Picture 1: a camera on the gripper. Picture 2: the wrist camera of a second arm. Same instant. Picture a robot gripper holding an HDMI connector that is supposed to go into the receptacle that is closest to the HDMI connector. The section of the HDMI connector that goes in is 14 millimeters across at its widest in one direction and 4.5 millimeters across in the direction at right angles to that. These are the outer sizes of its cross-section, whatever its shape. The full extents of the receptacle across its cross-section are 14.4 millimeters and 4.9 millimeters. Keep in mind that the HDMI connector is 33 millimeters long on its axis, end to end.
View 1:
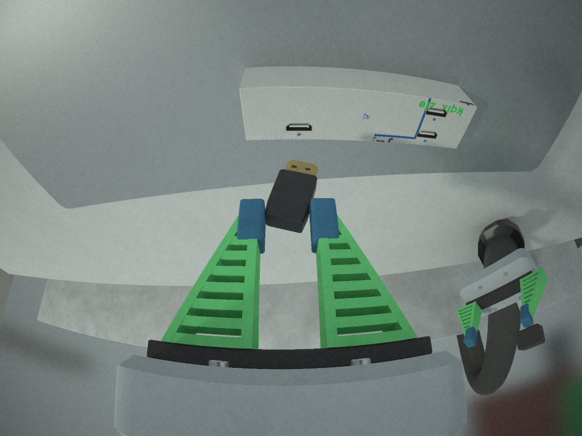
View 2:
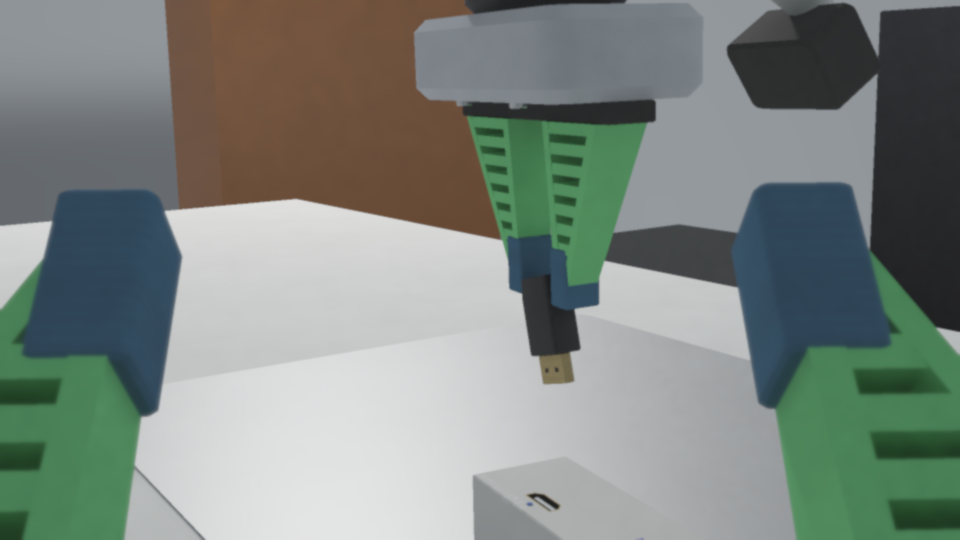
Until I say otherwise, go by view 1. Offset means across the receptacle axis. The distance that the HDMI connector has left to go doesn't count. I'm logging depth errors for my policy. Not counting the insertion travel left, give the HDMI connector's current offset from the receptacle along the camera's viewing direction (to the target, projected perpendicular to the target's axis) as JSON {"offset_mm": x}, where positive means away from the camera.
{"offset_mm": -5.7}
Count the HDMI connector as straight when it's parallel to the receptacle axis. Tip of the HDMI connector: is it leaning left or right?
Right.
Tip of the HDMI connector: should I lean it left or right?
Left.
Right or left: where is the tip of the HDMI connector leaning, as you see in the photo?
right
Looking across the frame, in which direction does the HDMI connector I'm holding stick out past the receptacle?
To the right.
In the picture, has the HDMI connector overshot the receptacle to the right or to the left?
It has overshot to the right.
